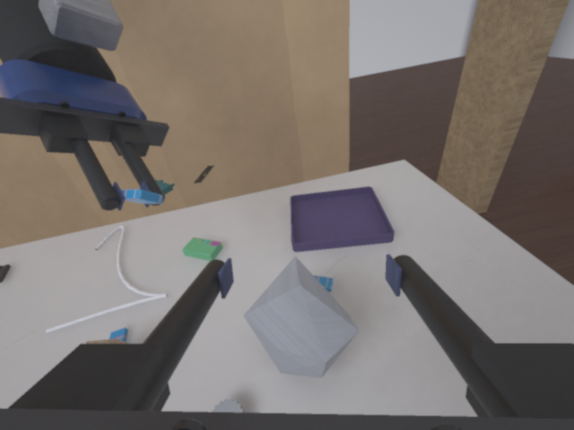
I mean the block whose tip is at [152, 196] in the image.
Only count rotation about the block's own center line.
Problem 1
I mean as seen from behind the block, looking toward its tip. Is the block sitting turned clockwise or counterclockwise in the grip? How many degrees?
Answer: counterclockwise, 18°
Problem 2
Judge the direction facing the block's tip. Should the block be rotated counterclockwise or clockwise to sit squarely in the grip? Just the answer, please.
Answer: counterclockwise
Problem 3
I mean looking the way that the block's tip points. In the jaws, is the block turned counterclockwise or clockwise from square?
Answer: counterclockwise
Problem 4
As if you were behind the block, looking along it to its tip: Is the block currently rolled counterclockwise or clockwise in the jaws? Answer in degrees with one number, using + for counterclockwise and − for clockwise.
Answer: 18
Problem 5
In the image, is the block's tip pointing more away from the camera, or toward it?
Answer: toward
